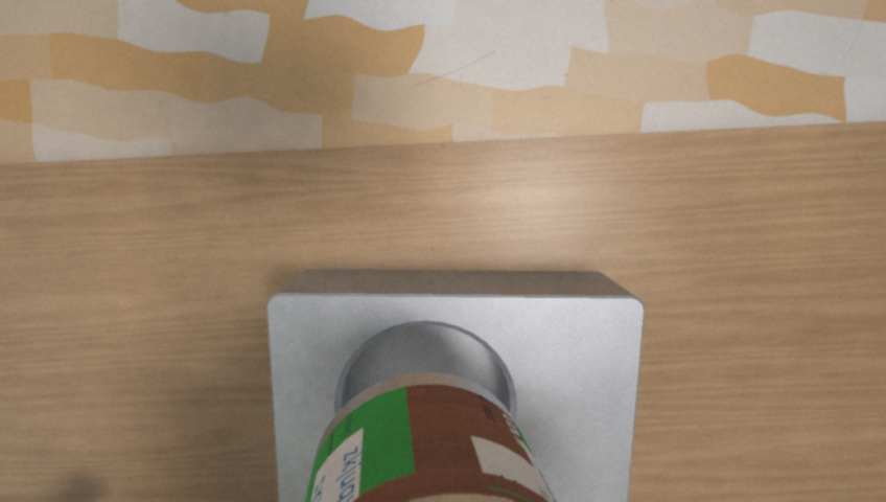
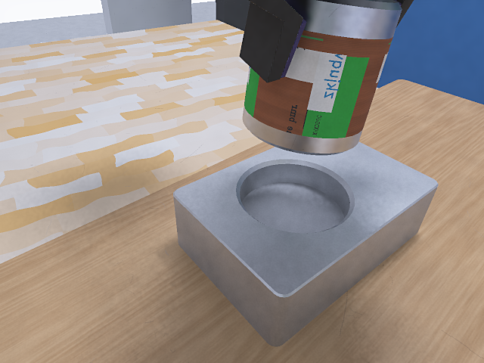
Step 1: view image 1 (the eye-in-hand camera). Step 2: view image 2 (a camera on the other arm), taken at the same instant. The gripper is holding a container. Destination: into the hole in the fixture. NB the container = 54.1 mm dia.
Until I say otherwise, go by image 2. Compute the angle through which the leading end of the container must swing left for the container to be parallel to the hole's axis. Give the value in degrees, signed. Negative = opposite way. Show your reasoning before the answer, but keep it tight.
Leading end at (299, 129)
50 mm back along its center line: (326, 13)
If it were straight, that would be at (315, 14)
The difference has a component of 10.4 px right
At about 2.61 px/mm, that's 10.4 / 2.61 = 4.0 mm
Its back end leans asin(4.0 / 50) = 5° that way, so its leading end points left
Final answer: -5

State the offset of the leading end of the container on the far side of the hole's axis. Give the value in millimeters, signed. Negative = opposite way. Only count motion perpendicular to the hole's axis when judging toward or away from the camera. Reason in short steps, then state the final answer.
Image 2: leading end at (299, 129), hole at (294, 191)
Image 1: leading end at (421, 466), hole at (425, 408)
Let g be the gap along the axis, d the offset away from image 2's camera, and s the offset to the right in image 2
s ≈ -2.0 mm
In image 2 it looks 28.7 mm out along the axis: 0.79 g + 0.61 d = 28.7
In image 1 it looks 14.5 mm out along the axis: 0.48 g - 0.6 d + 0.64 s = 14.5
Solving: g = 35.0 mm, d = 1.7 mm
Final answer: 1.7

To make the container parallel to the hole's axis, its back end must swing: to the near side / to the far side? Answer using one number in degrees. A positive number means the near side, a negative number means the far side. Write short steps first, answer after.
If it were straight, the container would be seen about 62° from end-on
It's seen about 68° from end-on
Its back end leans 68 - 62 = 6° to the far side, so its leading end points to the near side
Final answer: 6
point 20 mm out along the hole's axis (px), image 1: (423, 443)
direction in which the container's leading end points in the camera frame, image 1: [-0.13, -0.18, 0.98]
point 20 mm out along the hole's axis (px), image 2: (299, 159)
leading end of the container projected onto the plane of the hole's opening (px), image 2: (291, 188)
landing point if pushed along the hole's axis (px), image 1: (426, 400)
